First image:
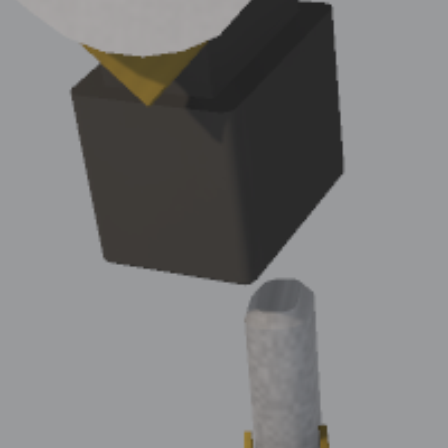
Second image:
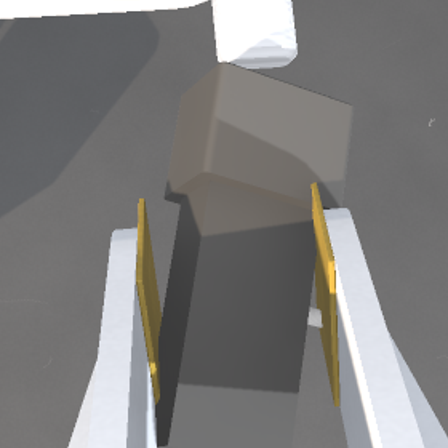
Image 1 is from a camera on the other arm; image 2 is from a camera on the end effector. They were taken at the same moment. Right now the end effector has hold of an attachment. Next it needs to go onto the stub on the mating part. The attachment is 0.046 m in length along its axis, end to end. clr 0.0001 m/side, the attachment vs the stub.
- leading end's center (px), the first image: (227, 215)
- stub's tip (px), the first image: (279, 295)
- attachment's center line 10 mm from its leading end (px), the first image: (212, 102)
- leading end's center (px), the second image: (266, 100)
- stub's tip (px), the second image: (258, 63)
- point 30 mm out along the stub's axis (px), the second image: (281, 280)
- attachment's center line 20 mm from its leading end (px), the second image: (244, 247)
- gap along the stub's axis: 7 mm
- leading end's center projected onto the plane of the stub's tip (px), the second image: (261, 50)
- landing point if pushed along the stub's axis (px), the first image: (233, 296)

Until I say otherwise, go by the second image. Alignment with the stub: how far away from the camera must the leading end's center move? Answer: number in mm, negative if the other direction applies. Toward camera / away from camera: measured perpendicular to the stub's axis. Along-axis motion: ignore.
4

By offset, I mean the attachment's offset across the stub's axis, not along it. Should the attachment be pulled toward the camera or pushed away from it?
pushed

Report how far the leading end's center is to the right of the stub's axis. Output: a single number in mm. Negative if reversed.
1

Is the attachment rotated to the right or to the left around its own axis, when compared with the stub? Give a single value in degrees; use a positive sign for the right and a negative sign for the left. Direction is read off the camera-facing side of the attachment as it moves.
21

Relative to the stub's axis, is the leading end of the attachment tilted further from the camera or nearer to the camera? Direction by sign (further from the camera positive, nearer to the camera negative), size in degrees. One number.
3

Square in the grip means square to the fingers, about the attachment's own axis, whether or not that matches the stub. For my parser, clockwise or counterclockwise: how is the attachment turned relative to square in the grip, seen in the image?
clockwise

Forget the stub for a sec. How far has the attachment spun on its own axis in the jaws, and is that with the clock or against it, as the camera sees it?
27 degrees with the clock

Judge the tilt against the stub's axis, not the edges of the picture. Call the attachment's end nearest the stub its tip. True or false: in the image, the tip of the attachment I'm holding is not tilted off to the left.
True

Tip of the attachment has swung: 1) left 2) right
2
